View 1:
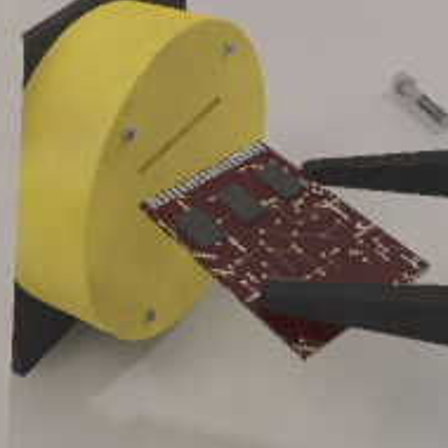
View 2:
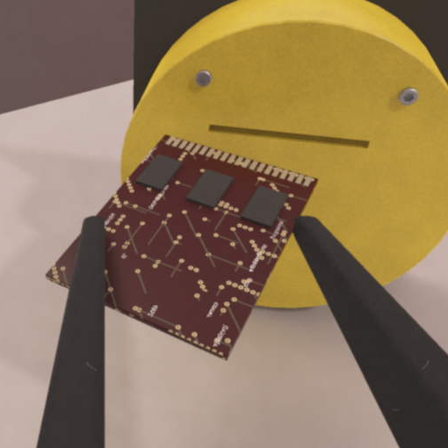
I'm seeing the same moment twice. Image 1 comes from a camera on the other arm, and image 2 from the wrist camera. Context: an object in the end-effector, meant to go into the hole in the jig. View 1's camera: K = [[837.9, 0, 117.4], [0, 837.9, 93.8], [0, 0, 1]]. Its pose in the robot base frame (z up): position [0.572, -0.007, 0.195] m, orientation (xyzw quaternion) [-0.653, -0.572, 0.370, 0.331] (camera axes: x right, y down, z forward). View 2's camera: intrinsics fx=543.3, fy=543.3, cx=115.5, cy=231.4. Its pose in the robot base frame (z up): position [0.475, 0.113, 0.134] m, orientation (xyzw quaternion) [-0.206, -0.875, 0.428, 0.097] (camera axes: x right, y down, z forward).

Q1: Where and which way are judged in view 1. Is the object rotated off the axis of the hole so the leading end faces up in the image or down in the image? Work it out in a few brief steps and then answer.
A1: Leading end at (201, 172)
30 mm back along its center line: (282, 238)
If it were straight, that would be at (305, 206)
The difference has a component of 37.3 px down in the image
At about 4.08 px/mm, that's 37.3 / 4.08 = 9.1 mm
Its tail end leans asin(9.1 / 30) = 18° that way, so its leading end points up in the image
Final answer: up

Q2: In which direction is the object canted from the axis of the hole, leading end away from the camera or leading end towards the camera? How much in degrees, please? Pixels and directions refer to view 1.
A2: 8° away

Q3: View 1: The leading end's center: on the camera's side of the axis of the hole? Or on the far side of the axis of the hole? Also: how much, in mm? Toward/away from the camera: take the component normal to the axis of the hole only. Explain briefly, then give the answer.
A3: View 1: leading end at (201, 172), hole at (181, 134)
View 2: leading end at (237, 157), hole at (286, 136)
Let g be the gap along the axis, d the offset away from view 1's camera, and s the offset downward in view 1
s ≈ 8.4 mm
In view 1 it looks 7.9 mm out along the axis: 0.88 g + 0.48 d - 0.01 s = 7.9
In view 2 it looks -12.4 mm across the axis (right is positive): 0.64 d - 0.77 s = -12.4
Solving: g = 14.1 mm, d = -9.3 mm
Final answer: 9.3 mm to the camera's side
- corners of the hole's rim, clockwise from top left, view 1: (138, 170), (219, 95), (220, 102), (138, 177)
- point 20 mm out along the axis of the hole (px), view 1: (243, 152)
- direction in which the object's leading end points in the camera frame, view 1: [-0.60, -0.48, 0.64]
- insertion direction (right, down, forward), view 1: [-0.80, -0.23, 0.55]
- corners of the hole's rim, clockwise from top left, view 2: (209, 124), (369, 141), (367, 148), (208, 131)
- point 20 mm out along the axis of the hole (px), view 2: (286, 173)
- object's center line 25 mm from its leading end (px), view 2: (196, 216)
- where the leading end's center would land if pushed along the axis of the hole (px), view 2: (240, 132)
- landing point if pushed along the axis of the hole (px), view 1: (157, 157)
